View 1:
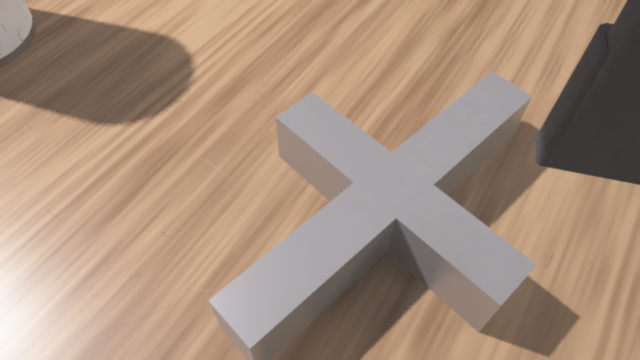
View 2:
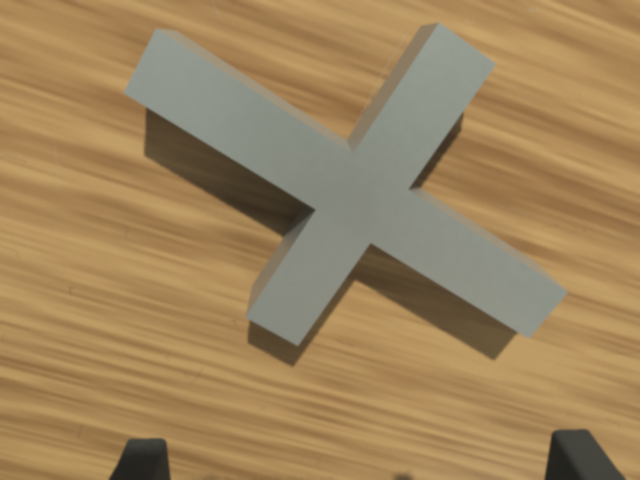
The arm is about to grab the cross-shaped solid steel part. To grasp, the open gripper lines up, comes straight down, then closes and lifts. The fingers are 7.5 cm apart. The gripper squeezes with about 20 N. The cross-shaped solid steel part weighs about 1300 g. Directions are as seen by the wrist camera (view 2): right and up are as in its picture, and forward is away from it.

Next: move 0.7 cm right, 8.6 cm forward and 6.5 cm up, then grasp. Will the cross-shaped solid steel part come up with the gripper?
Yes

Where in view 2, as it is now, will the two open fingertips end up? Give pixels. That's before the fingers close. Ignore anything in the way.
(255, 190) and (466, 188)

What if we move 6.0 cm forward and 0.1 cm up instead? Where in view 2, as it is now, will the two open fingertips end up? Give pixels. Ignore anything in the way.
(223, 389) and (466, 384)

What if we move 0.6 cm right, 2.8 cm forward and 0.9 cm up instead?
(224, 390) and (521, 385)

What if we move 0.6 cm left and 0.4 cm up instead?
(143, 454) and (517, 446)

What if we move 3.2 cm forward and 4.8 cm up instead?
(204, 236) and (494, 233)
